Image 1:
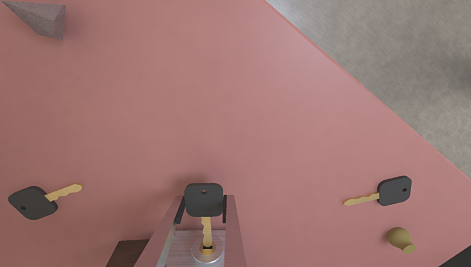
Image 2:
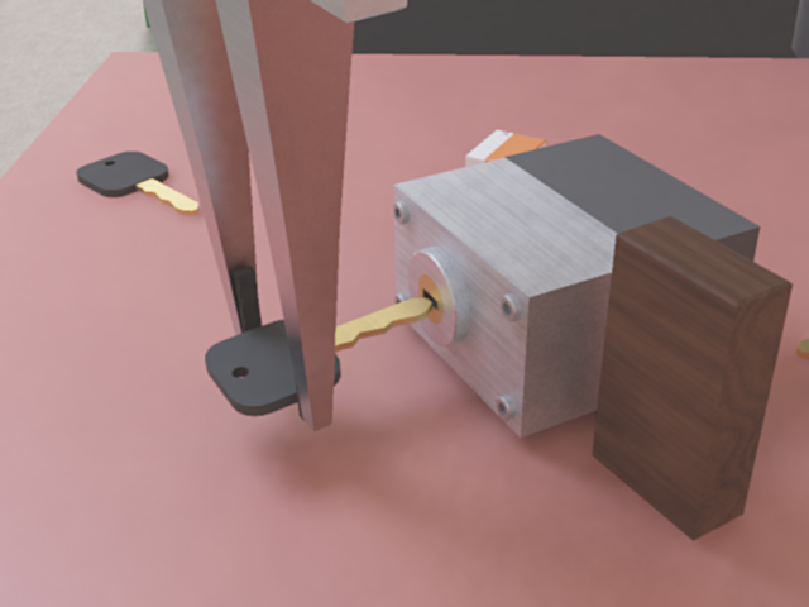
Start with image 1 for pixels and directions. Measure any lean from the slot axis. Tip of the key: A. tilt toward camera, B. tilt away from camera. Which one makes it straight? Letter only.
B
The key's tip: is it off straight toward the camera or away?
Toward, by 3°.
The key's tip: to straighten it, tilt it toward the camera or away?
Away, by 3°.
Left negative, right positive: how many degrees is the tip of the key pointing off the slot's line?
3°
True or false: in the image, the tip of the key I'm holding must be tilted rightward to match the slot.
False
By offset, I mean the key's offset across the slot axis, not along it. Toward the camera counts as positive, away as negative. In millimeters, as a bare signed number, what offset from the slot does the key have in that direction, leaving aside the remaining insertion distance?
-1.4
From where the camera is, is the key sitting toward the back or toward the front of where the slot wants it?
back
